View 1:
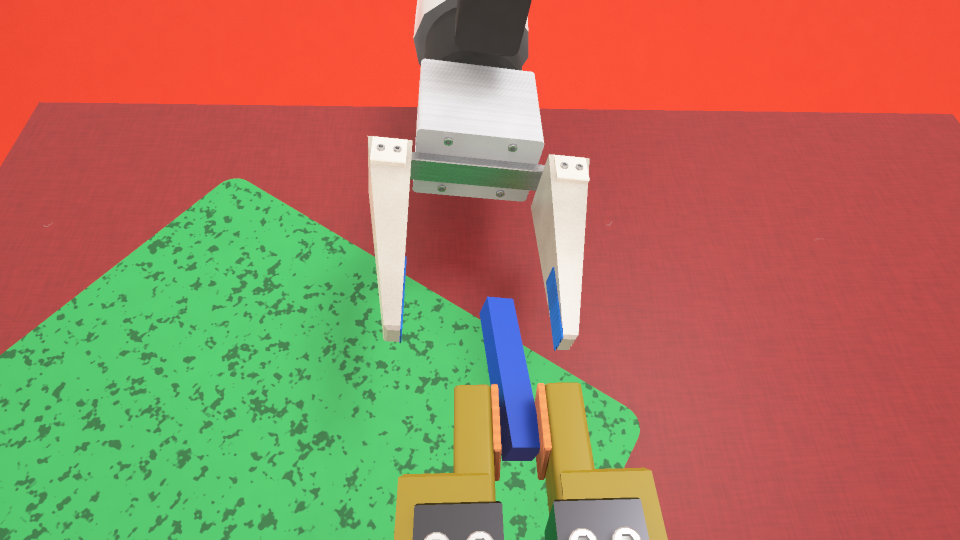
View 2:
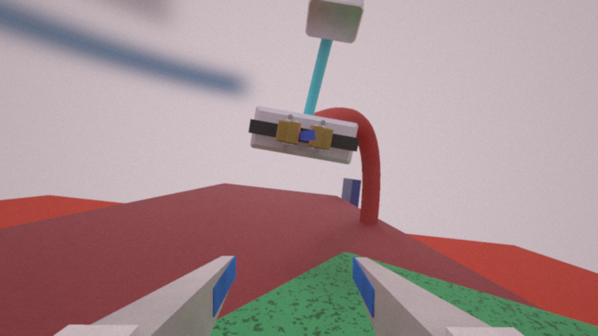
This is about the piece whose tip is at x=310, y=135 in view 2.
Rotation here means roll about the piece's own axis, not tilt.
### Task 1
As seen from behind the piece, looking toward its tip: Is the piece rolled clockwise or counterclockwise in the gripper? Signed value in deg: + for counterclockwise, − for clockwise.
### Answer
-17
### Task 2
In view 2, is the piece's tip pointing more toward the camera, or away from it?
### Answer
toward
